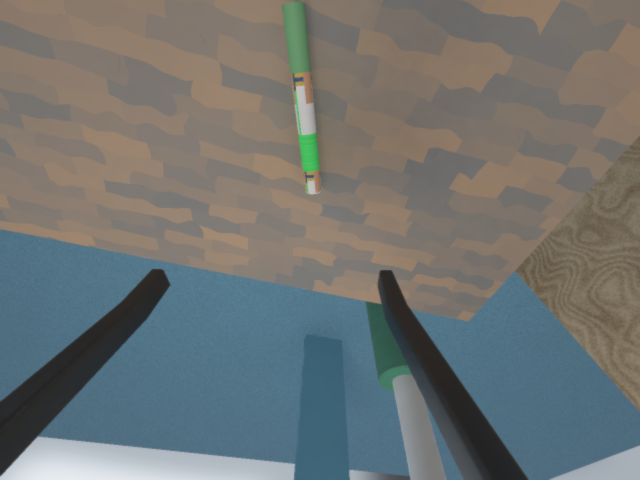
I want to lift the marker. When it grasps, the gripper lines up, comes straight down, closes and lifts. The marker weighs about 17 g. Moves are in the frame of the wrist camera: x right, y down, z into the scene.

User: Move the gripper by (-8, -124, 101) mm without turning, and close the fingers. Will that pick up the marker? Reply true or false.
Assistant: true

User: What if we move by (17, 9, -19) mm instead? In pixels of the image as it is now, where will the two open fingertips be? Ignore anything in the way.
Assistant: (182, 306) and (433, 308)

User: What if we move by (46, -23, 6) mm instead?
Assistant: (267, 228) and (469, 228)

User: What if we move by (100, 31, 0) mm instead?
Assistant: (378, 343) and (593, 345)

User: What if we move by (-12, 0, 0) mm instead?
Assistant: (140, 277) and (351, 278)
